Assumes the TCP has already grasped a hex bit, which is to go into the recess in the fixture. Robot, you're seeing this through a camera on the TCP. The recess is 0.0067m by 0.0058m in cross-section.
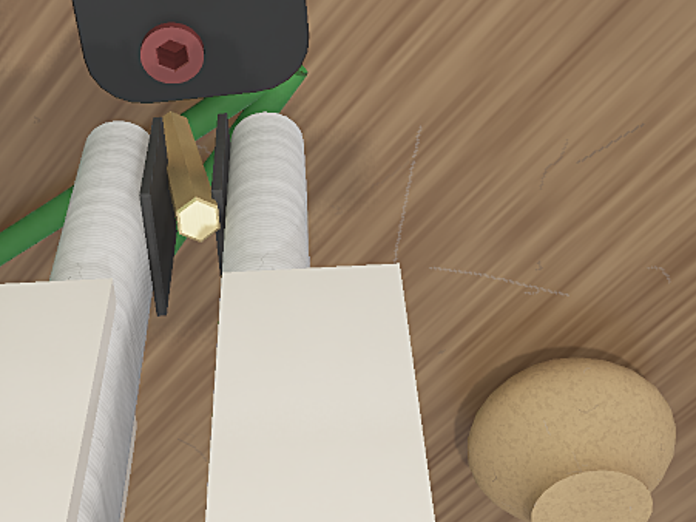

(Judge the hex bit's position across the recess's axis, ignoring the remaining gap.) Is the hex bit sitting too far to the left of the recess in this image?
No
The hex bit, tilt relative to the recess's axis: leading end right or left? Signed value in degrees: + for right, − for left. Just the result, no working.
-4
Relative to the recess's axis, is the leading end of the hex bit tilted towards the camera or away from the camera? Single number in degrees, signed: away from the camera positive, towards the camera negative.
20
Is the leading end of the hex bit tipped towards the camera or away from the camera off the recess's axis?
Away
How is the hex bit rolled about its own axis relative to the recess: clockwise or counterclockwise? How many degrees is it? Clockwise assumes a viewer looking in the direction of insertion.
Clockwise, 2°
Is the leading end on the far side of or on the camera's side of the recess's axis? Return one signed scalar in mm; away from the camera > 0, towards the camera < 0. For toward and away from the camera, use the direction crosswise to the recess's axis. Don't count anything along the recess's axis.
-1
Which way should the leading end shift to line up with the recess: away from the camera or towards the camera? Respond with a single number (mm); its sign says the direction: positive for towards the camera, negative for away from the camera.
-1
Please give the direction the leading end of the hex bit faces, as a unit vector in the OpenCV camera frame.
[-0.11, -0.26, 0.96]
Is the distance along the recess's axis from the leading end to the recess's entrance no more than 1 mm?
No
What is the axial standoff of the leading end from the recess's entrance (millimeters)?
28 mm
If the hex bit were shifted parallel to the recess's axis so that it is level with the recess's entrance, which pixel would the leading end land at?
(176, 53)
